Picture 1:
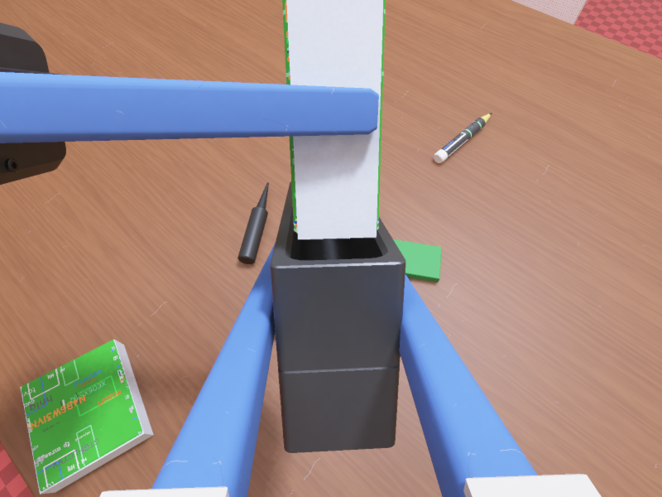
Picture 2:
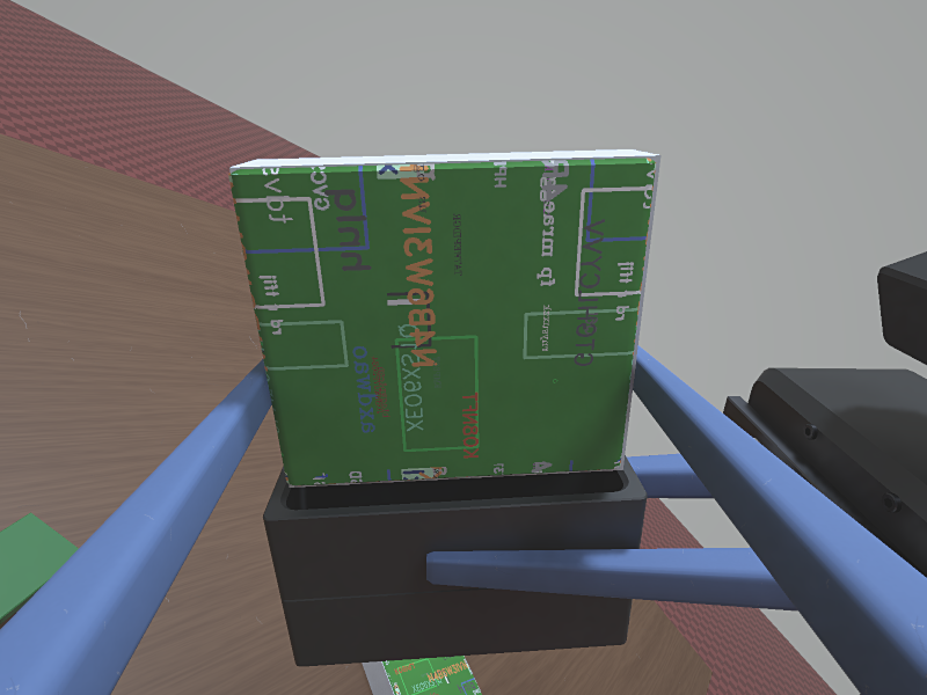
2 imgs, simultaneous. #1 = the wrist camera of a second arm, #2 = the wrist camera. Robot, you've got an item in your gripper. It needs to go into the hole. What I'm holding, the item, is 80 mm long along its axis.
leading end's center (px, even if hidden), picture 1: [328, 194]
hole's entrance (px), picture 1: [328, 207]
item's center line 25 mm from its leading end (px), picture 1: [327, 117]
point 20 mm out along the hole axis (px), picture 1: [327, 148]
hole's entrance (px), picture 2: [455, 471]
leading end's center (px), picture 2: [454, 458]
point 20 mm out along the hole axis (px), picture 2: [453, 410]
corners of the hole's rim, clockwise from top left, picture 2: [300, 456], [603, 440], [628, 488], [281, 507]
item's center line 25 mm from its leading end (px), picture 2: [452, 379]
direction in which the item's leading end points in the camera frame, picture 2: [0.02, 0.91, 0.40]
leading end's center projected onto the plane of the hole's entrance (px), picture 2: [455, 471]
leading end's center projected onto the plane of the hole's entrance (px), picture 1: [328, 207]
